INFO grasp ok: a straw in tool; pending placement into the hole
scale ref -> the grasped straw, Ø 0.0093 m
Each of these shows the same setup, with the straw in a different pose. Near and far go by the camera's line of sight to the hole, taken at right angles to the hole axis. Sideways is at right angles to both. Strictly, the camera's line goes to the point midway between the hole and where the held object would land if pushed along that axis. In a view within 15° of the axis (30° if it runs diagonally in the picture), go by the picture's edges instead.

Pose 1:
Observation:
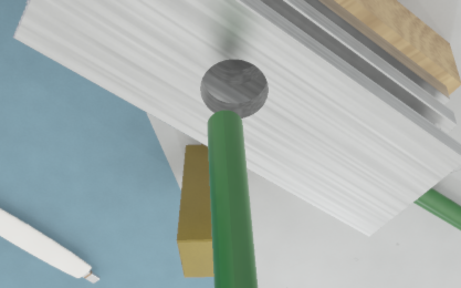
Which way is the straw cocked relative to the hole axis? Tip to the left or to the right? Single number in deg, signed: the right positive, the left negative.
-4

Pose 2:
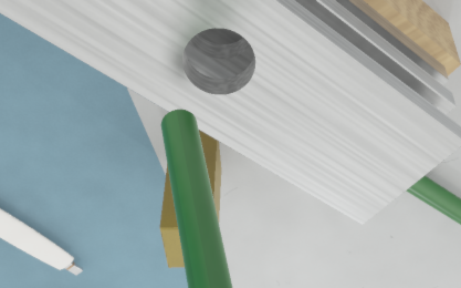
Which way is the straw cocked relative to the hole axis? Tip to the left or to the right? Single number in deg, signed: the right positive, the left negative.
-11

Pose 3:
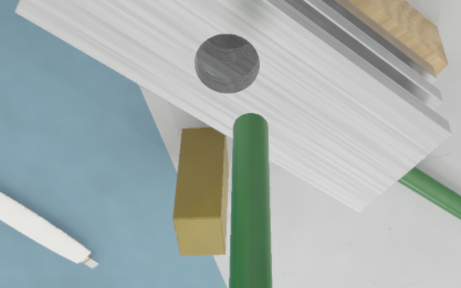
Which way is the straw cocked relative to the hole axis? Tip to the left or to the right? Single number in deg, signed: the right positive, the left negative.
0

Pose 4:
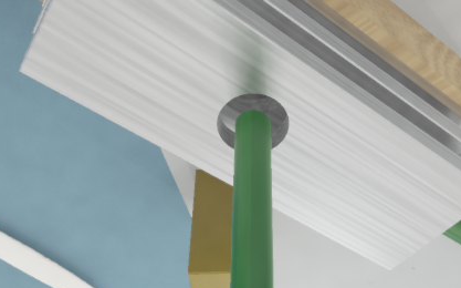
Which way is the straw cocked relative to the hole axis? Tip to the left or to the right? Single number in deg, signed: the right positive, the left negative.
0

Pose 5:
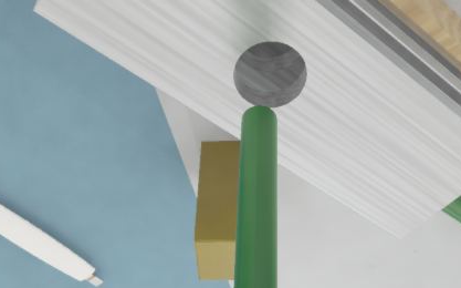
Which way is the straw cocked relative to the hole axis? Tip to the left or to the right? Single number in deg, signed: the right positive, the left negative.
1

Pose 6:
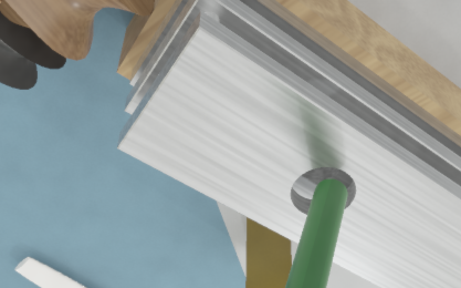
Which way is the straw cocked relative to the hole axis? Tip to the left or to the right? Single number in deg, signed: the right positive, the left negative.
11

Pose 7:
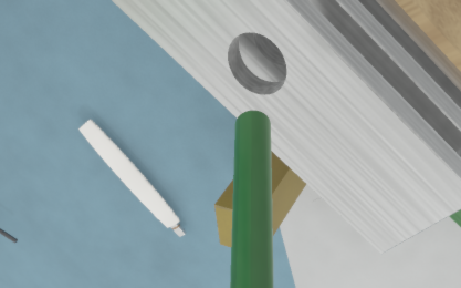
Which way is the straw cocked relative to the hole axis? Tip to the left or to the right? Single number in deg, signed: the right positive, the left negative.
-22

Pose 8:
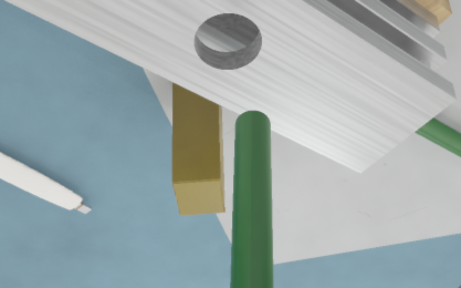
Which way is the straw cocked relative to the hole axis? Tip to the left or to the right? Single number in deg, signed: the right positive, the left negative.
3
